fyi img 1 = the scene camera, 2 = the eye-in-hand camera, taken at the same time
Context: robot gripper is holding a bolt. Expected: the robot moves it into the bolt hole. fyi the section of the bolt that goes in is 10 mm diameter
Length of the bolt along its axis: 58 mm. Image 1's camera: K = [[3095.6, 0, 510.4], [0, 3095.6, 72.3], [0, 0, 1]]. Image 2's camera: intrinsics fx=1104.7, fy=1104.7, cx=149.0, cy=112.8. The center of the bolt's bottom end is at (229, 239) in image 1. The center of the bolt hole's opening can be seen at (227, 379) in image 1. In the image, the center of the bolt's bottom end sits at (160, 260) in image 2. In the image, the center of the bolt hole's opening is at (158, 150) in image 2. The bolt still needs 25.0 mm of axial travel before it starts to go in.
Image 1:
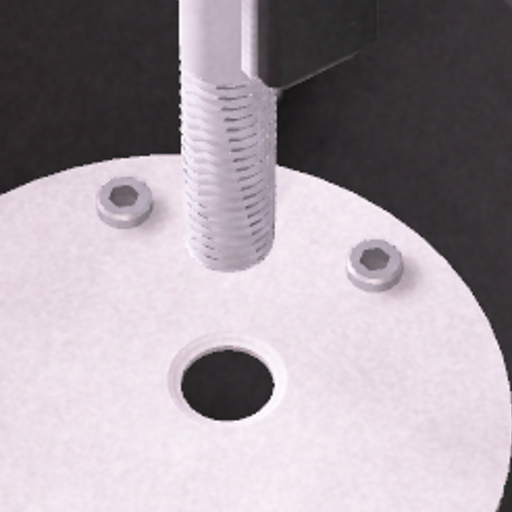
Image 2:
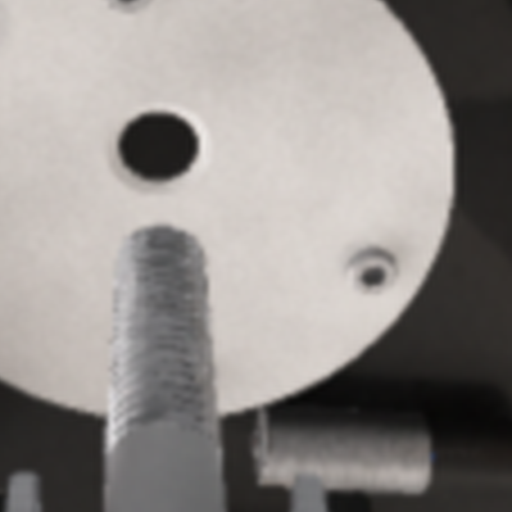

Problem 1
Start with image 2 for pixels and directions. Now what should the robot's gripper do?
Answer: It's lined up and straight, so slide it straight in.
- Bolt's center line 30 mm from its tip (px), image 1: (228, 50)
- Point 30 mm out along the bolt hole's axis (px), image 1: (226, 210)
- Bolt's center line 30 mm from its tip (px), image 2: (164, 465)
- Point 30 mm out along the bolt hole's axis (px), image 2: (160, 290)
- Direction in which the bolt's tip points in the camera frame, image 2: [0.00, -0.46, 0.89]
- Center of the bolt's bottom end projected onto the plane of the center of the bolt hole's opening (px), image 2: (159, 148)
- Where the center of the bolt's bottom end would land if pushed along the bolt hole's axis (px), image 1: (230, 378)
